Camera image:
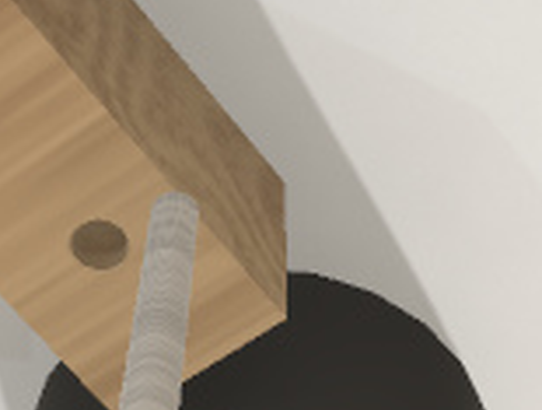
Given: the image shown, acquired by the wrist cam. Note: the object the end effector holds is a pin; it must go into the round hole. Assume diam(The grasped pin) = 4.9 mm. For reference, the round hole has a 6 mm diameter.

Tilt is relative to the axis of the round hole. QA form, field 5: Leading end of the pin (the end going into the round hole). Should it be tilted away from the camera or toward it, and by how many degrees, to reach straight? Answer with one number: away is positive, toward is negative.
-1.9°
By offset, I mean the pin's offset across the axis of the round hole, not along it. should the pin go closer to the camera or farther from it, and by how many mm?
farther from the camera, 5.6 mm
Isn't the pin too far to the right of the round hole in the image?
Yes
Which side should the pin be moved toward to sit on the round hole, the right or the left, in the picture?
left
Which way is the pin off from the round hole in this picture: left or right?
right
